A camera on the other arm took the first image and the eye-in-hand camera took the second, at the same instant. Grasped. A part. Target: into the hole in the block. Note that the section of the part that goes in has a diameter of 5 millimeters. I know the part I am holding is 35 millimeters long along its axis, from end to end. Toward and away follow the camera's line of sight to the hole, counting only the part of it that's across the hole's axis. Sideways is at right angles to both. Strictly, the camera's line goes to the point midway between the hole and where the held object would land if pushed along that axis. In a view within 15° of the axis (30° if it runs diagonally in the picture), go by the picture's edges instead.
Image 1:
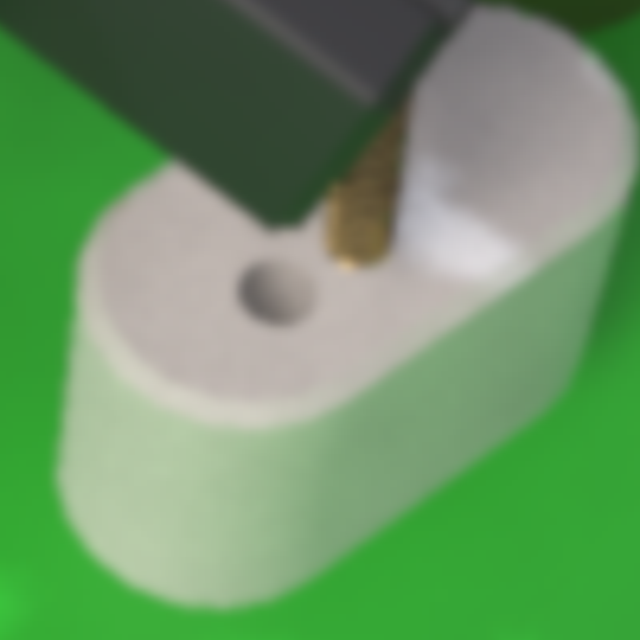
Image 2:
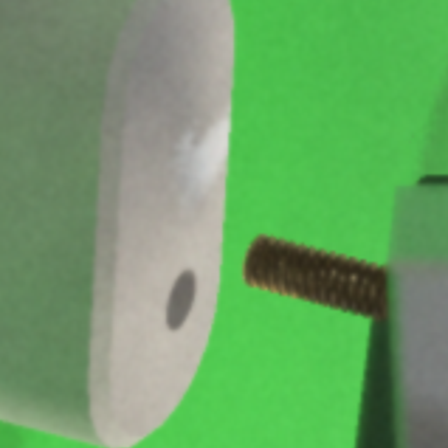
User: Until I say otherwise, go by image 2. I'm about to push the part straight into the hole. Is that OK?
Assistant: Not yet. Swing the part's back end 2° up in the image and 2° away from the camera, pivoting on its tip. Move the part 5 mm down in the image and 1 mm towards the camera. Then slide it straight in.
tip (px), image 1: (358, 242)
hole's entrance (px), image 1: (277, 292)
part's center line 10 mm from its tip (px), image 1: (369, 150)
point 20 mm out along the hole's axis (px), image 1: (309, 115)
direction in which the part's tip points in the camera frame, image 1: [-0.03, 0.57, 0.82]
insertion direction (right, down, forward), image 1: [-0.07, 0.55, 0.83]
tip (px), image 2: (254, 259)
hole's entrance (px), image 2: (181, 299)
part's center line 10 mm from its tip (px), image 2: (352, 285)
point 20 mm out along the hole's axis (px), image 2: (384, 346)
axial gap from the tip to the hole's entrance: 6 mm
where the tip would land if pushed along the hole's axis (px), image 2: (198, 246)
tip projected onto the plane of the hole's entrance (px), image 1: (348, 290)
